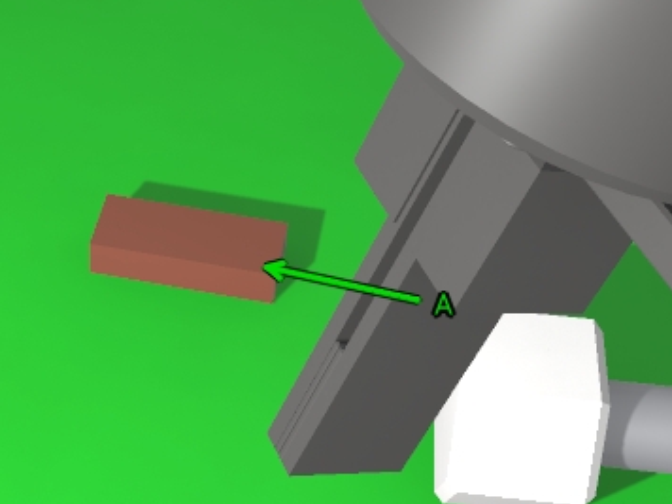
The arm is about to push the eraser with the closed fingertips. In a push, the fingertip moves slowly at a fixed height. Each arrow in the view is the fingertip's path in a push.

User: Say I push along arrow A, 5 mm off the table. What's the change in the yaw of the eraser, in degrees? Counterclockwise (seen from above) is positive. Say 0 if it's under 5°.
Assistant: 0
